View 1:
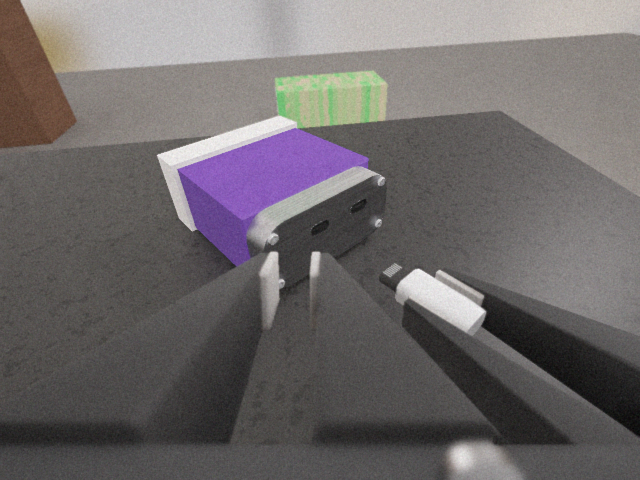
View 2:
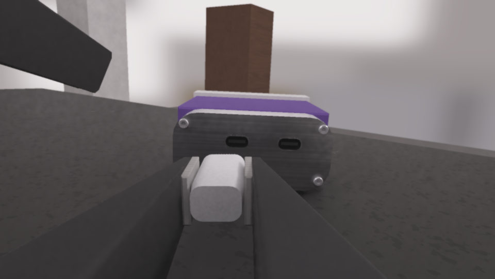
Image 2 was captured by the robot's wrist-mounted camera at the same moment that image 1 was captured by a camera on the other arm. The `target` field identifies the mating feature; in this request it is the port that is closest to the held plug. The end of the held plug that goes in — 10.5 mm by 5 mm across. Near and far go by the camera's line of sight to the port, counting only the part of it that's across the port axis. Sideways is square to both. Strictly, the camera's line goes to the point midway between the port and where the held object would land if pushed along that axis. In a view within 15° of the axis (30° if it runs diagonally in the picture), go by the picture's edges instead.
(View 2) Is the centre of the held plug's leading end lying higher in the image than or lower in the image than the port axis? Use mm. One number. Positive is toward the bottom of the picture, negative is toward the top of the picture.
-3
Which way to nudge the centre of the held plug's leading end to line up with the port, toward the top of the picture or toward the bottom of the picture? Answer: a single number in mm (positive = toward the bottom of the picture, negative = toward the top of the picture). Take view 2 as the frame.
3
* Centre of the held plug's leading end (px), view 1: [387, 271]
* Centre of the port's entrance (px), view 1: [320, 227]
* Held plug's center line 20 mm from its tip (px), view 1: [431, 300]
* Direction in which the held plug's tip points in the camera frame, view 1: [-0.66, -0.44, 0.61]
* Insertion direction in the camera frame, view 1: [-0.66, -0.44, 0.61]
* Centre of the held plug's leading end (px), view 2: [225, 160]
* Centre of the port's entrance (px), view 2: [236, 141]
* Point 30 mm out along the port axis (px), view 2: [234, 159]
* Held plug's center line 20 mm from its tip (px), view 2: [221, 180]
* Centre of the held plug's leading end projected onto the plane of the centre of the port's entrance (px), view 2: [231, 135]
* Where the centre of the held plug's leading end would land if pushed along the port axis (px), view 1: [315, 224]
